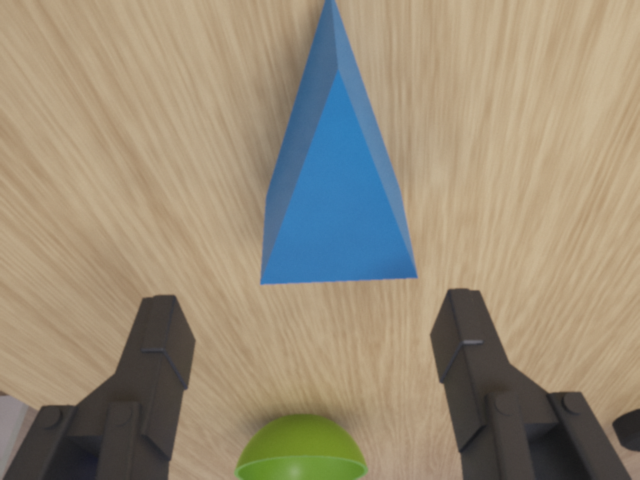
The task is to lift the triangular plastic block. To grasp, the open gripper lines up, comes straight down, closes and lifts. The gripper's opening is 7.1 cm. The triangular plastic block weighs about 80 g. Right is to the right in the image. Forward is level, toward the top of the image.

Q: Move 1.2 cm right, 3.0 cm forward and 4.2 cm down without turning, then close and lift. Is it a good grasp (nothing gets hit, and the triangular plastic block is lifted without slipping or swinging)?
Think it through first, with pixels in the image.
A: Open fingertips: [229, 138] and [471, 134]
Their height above the table: 2.2 cm
Way in: clear.
The fingers overlap it by 2.1 cm from their tips.
Width at the pads: 3.0 cm
Once gripped, the pads press on it about 20° from head-on.
Weight: about 80 g
Center of mass: [335, 182], 1.8 cm horizontally from the middle of where it's gripped
The pads can hold that.
Answer: Yes
